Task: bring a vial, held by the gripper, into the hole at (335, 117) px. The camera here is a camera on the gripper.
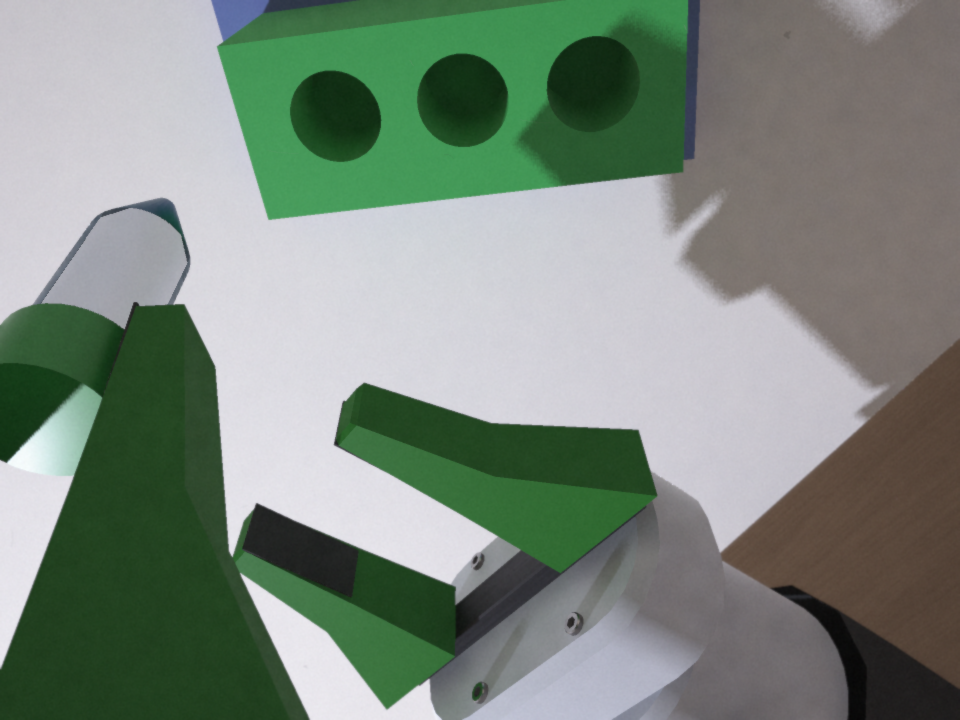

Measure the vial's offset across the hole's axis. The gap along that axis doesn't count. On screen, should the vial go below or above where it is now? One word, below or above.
above
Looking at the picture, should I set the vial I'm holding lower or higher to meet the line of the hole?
higher
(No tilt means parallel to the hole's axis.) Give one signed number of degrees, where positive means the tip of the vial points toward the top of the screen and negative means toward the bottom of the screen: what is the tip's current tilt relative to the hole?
6
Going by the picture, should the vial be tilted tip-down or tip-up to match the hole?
tip-down
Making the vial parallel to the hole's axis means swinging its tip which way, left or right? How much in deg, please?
Right, 2°
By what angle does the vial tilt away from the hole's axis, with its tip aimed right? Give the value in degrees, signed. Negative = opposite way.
-2
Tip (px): (164, 207)
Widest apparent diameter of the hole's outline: 96 px
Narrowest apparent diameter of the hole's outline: 86 px
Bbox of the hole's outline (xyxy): [290, 70, 381, 161]
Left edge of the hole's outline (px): (290, 117)
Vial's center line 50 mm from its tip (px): (61, 385)
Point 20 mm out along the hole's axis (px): (319, 147)
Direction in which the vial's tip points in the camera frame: [-0.04, -0.64, 0.76]
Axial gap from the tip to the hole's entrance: 31 mm
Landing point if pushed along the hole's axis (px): (213, 153)
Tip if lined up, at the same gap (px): (308, 167)
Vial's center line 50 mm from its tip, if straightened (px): (33, 353)
